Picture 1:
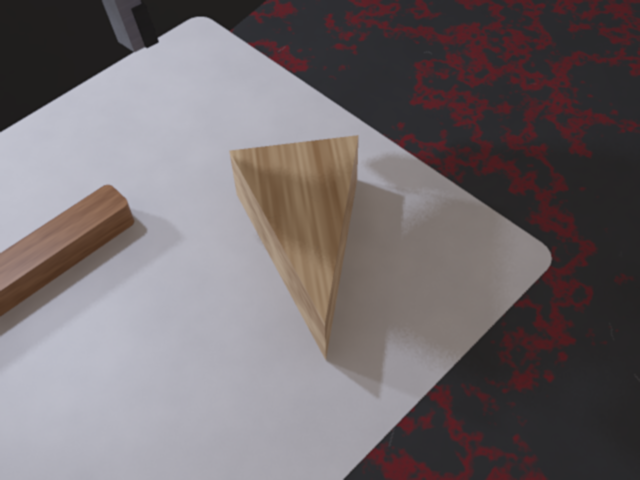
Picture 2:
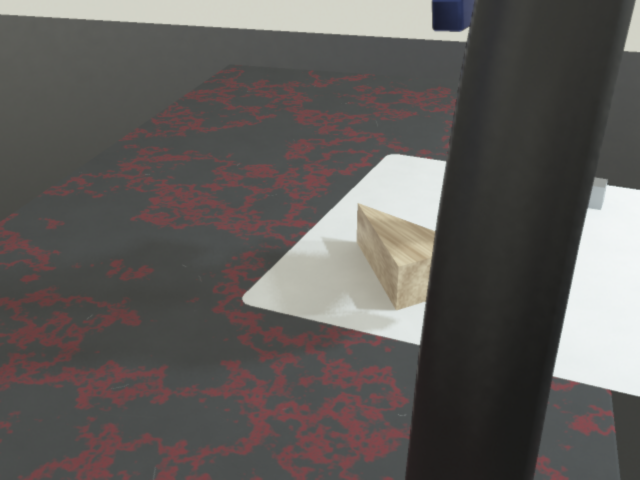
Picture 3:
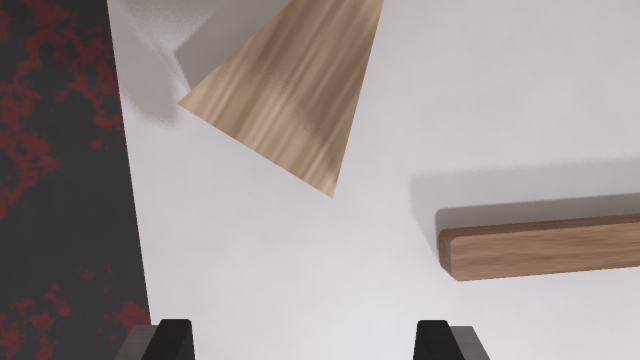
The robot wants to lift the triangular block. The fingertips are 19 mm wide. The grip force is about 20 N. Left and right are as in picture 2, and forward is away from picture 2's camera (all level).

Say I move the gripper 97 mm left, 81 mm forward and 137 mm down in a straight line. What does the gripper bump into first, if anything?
The triangular block
